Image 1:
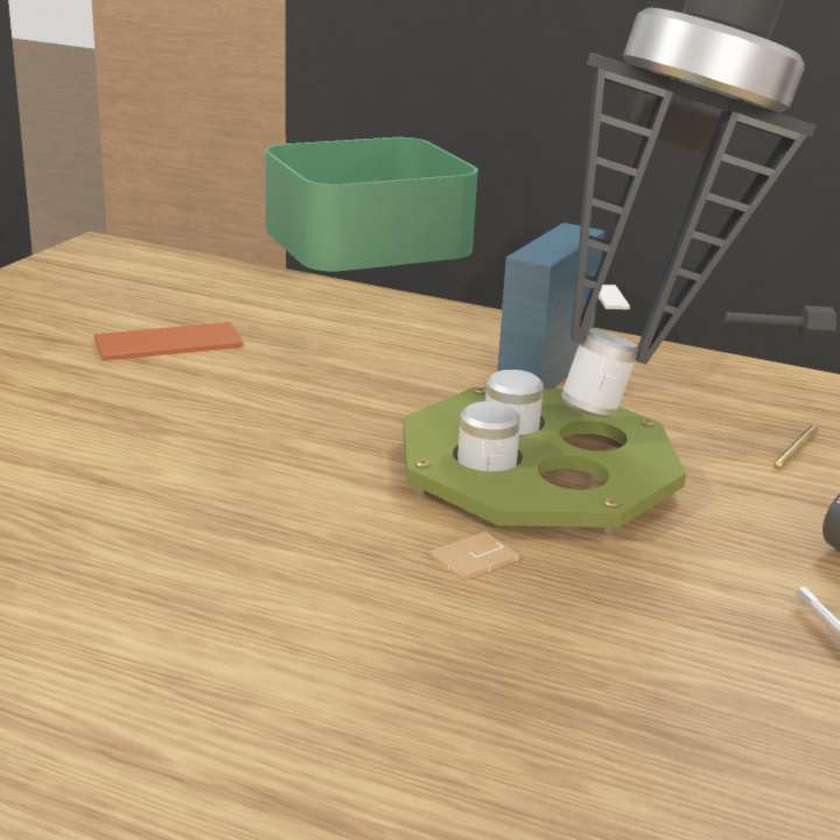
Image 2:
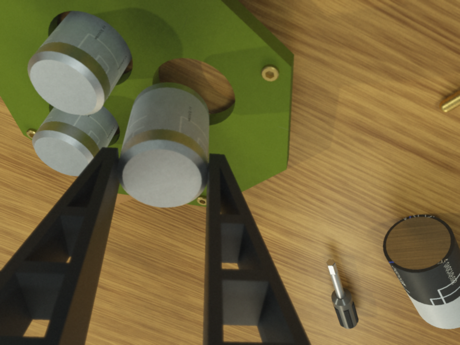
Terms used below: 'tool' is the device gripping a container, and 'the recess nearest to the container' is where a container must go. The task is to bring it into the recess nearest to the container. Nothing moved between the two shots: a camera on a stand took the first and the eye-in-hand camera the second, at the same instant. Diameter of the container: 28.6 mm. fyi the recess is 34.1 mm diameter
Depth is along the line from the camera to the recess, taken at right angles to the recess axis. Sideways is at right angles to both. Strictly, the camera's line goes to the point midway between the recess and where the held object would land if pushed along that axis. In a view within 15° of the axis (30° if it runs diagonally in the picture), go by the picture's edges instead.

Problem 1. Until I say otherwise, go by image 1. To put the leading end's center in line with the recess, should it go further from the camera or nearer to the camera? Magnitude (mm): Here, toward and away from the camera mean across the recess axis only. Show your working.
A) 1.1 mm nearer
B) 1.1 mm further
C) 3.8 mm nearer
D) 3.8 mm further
Image 1: leading end at [587, 408], recess at [593, 435]
Image 2: leading end at [171, 113], recess at [193, 94]
Let g be the gap along the axis, d the offset away from image 1's camera, and s the offset to the right in image 1
s ≈ -4.7 mm
In image 1 it looks 13.3 mm out along the axis: 0.9 g + 0.44 d = 13.3
In image 2 it looks 9.9 mm out along the axis: 0.7 g - 0.7 d - 0.16 s = 9.9
Solving: g = 14.2 mm, d = 1.1 mm
So: A

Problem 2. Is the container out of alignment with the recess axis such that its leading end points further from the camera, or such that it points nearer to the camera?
nearer

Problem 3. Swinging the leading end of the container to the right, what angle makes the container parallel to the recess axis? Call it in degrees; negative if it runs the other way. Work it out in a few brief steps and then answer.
Leading end at [587, 408]
30 mm back along its center line: [607, 352]
If it were straight, that would be at [593, 352]
The difference has a component of 13.7 px to the right
At about 2.05 px/mm, that's 13.7 / 2.05 = 6.7 mm
Its rear end leans asin(6.7 / 30) = 13° that way, so its leading end points to the left
So: 13
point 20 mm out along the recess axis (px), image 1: [597, 399]
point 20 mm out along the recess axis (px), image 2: [178, 129]
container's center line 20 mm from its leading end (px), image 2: [166, 145]
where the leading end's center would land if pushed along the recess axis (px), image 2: [182, 89]
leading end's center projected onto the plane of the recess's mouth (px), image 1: [584, 433]

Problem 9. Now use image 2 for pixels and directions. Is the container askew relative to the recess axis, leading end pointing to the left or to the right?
left

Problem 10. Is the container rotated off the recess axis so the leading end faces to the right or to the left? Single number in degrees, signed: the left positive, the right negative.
10

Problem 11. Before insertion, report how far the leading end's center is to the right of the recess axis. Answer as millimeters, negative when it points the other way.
-4.8

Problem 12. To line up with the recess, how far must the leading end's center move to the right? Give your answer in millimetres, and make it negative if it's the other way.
4.8
